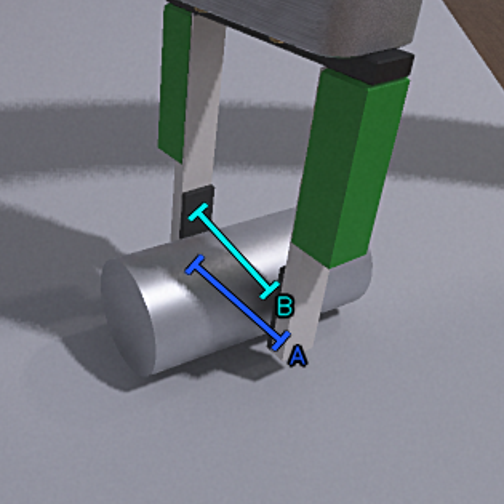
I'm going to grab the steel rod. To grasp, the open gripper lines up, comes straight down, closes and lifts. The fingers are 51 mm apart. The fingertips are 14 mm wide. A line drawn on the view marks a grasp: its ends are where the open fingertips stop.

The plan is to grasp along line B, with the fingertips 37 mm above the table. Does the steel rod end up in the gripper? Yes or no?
No
